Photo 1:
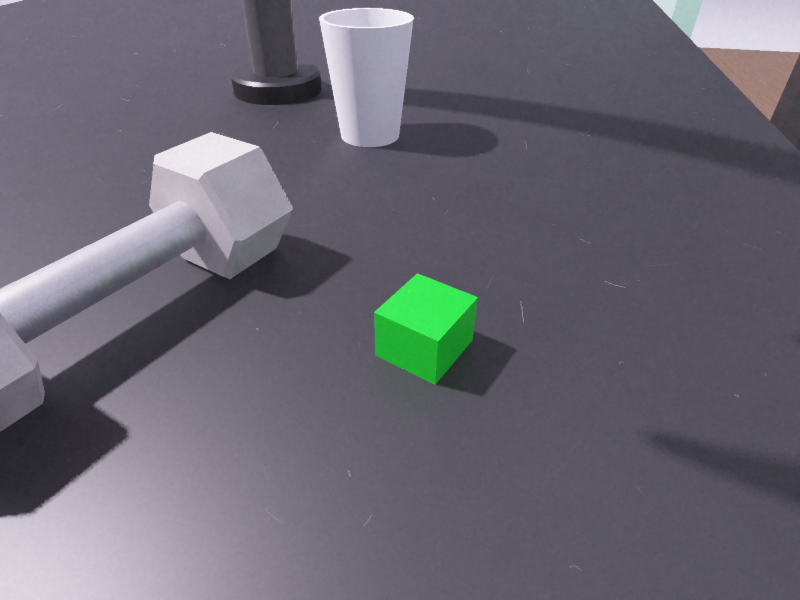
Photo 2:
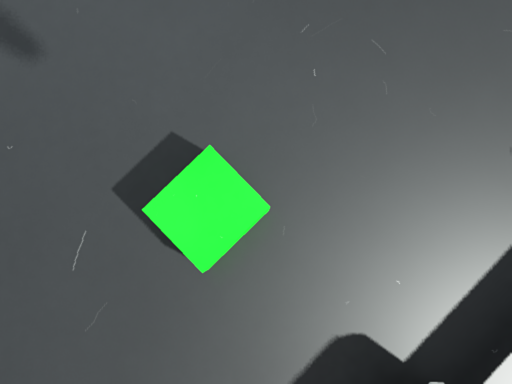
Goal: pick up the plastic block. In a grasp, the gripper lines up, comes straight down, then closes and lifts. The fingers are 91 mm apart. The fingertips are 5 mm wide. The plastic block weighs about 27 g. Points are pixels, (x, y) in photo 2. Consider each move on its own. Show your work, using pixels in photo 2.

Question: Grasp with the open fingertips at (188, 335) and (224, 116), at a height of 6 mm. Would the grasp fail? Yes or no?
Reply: Way in: clear.
The fingers overlap it by 20 mm from their tips.
Width at the pads: 46 mm
Once gripped, the pads press on it about 15° from head-on.
Weight: about 27 g
Center of mass: (209, 210), 2 mm horizontally from the middle of where it's gripped
The pads can hold that.
Answer: No

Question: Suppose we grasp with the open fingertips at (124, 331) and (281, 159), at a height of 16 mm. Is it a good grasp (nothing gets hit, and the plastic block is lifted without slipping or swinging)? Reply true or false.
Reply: Way in: clear.
The fingers overlap it by 11 mm from their tips.
Width at the pads: 35 mm
Once gripped, the pads press on it about 5° from head-on.
Weight: about 27 g
Center of mass: (209, 210), 8 mm horizontally from the middle of where it's gripped
The pads can hold that.
Answer: true
